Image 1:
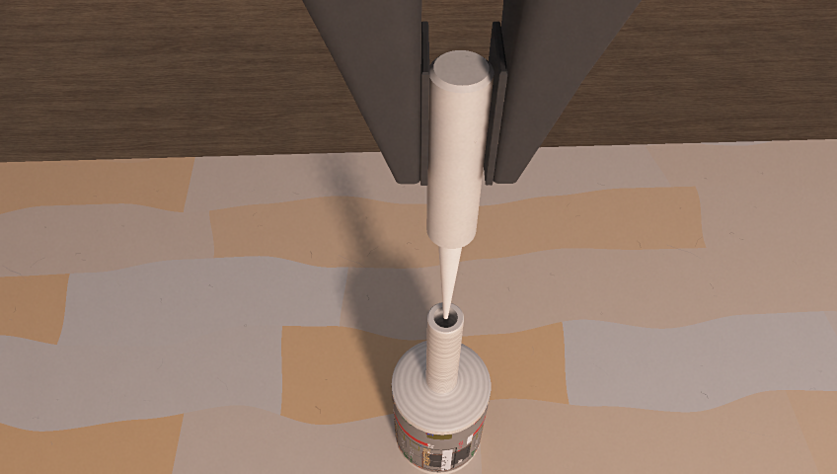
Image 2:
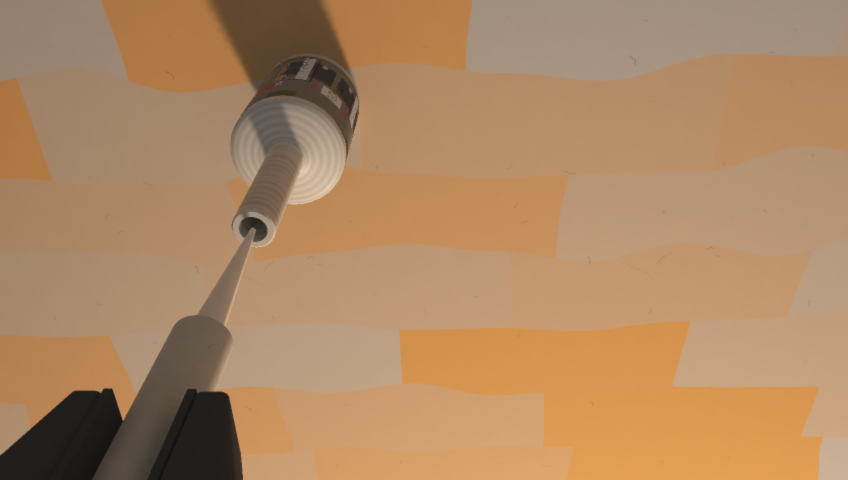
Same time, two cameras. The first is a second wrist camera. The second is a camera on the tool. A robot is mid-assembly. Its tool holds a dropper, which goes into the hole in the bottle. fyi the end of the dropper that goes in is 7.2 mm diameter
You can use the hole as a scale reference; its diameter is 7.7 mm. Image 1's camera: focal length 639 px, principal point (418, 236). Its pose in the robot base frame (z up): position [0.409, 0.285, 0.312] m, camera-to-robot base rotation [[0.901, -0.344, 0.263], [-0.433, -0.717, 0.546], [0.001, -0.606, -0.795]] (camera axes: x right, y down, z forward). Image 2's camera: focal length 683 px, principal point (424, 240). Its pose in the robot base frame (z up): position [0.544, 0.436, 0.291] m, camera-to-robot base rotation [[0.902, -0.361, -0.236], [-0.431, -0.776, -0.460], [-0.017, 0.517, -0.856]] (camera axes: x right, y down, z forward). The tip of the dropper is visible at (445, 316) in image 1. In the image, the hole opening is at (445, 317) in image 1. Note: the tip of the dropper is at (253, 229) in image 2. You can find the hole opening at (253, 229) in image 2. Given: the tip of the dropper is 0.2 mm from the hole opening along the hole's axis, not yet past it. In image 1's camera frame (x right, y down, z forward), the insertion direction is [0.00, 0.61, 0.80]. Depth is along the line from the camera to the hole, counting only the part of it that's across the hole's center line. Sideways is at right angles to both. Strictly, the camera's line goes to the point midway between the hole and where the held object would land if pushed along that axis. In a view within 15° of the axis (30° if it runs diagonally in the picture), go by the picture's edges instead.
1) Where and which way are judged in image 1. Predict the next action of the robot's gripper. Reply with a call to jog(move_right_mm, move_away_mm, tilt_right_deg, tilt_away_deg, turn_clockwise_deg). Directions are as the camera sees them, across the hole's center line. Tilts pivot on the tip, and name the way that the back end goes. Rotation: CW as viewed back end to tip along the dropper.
jog(0.0, 0.0, 0, 0, 0)
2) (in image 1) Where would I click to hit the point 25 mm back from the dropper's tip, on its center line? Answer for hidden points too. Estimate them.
(448, 272)
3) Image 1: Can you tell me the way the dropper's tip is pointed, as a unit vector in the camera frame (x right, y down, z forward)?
[0.00, 0.60, 0.80]
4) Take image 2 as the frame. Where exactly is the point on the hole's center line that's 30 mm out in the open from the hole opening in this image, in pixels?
(222, 295)
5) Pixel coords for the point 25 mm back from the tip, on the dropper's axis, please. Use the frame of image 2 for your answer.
(228, 283)
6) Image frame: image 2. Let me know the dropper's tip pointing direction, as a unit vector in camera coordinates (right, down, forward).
[0.02, -0.52, 0.85]
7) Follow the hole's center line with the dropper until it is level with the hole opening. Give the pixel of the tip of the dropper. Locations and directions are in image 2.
(253, 229)
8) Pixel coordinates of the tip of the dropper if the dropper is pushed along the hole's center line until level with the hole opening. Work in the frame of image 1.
(445, 317)
